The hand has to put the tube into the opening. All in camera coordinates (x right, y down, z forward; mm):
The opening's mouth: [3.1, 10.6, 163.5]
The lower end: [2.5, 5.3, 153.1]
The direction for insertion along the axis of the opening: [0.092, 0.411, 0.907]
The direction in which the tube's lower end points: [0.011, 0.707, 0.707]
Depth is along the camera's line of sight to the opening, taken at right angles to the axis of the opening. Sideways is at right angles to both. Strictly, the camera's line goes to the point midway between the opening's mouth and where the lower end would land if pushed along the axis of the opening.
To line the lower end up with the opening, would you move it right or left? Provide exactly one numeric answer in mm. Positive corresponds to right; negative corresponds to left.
-0.6
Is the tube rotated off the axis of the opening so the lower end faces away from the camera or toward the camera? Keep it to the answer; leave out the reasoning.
toward
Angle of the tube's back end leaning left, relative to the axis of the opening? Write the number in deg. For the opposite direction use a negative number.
-8
